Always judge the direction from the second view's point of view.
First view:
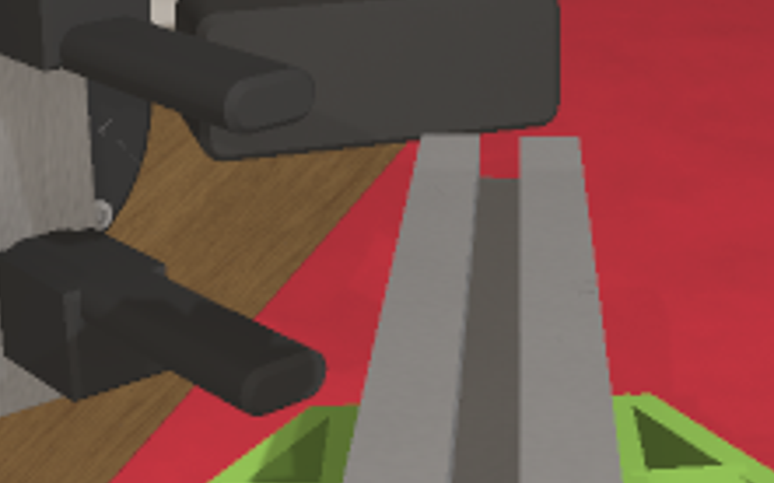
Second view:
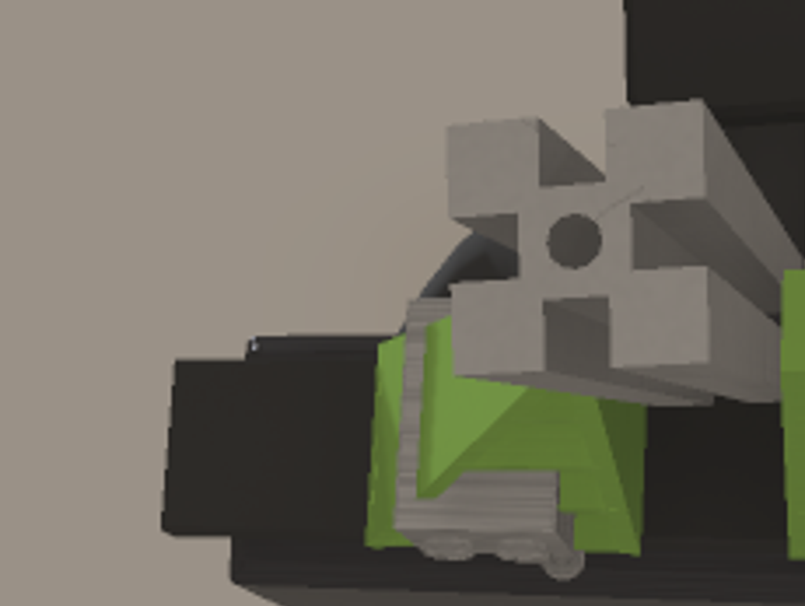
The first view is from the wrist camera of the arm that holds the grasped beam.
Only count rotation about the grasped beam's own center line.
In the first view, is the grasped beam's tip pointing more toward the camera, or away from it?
away
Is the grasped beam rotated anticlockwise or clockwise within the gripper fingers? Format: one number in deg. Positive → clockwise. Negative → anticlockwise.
-3
